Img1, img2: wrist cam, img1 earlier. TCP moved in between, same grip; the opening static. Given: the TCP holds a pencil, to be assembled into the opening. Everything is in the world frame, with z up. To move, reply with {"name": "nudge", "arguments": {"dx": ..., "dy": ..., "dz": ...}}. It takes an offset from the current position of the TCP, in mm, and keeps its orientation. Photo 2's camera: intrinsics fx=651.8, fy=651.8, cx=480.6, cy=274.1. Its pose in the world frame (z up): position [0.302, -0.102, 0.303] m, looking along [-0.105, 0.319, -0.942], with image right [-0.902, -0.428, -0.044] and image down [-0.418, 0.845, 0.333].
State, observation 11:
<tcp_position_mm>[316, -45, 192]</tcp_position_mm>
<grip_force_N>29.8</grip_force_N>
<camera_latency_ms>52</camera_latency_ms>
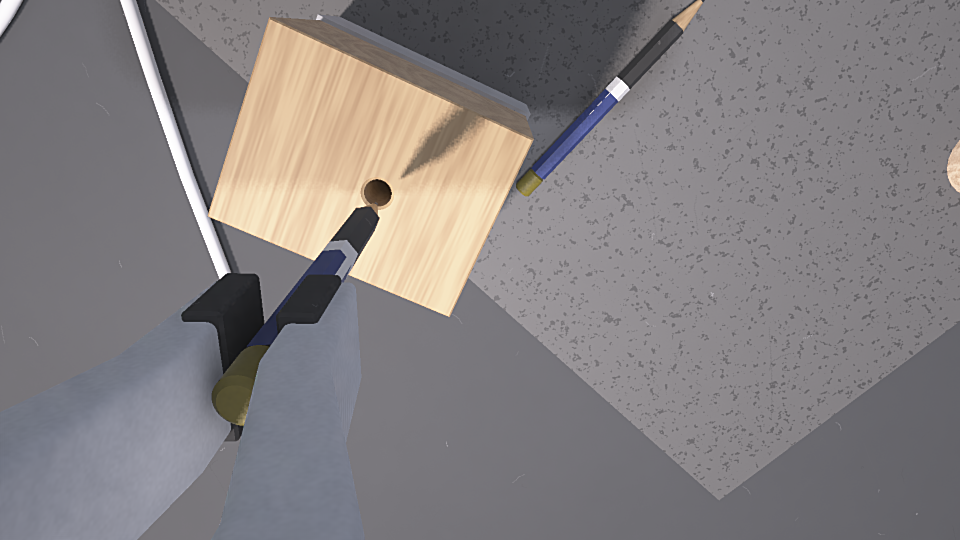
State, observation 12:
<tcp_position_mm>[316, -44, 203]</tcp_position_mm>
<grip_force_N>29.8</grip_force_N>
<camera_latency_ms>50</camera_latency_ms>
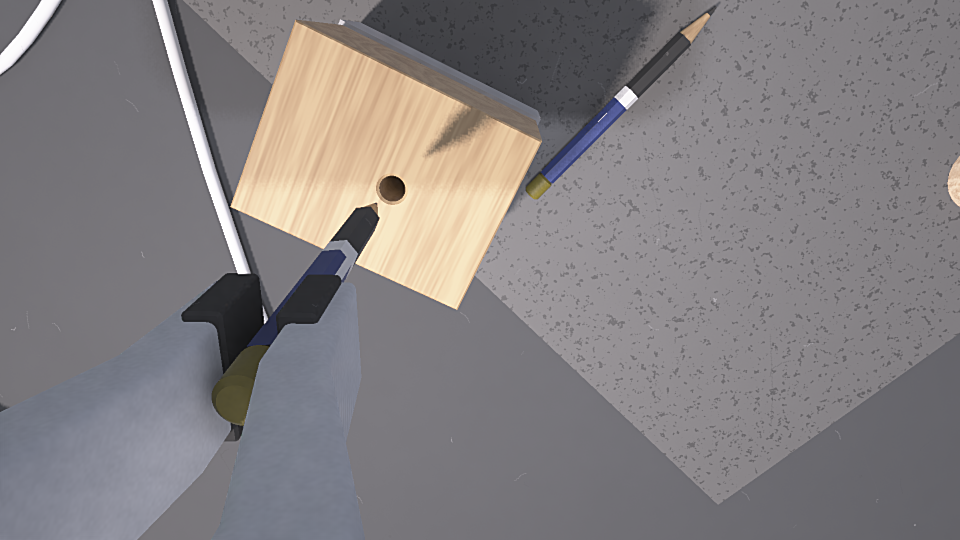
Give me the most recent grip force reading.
29.8 N
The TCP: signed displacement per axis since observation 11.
[0, 1, 11]
